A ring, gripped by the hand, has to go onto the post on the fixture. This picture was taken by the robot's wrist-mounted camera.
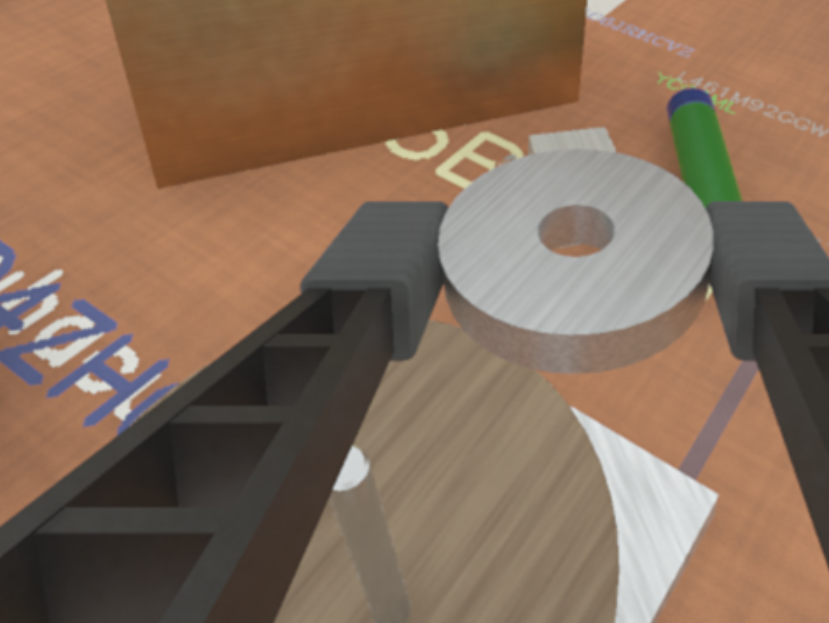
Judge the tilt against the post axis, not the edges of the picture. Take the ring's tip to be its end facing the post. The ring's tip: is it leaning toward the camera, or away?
toward
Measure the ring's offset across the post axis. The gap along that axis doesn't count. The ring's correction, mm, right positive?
-32.4 mm
